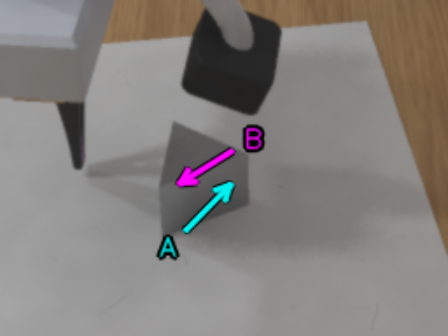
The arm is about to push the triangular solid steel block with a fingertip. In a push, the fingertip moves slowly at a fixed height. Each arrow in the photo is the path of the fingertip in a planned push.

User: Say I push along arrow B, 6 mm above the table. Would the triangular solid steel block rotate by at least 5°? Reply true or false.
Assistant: true
